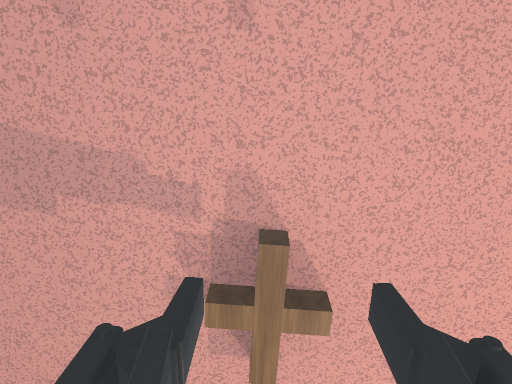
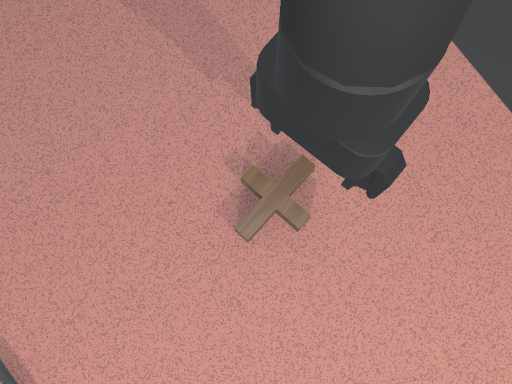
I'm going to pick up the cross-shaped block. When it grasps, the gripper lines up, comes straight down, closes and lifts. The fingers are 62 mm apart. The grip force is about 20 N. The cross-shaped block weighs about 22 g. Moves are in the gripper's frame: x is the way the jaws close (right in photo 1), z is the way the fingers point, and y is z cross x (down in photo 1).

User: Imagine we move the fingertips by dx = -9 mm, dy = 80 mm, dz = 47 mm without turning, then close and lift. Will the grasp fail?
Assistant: No.

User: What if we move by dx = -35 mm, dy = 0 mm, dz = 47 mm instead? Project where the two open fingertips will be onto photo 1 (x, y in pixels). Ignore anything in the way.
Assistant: (150, 239) and (272, 242)

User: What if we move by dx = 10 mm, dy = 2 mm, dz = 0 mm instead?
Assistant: (231, 301) and (397, 306)
